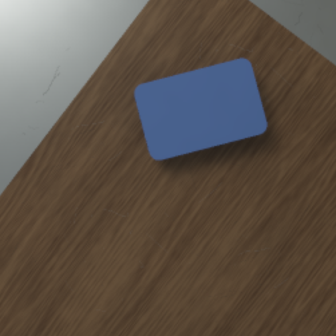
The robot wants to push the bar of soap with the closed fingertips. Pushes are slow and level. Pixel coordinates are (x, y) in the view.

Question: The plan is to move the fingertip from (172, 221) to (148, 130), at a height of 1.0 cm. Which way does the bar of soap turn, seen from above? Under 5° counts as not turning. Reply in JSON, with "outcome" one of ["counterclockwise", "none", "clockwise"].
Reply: {"outcome": "clockwise"}
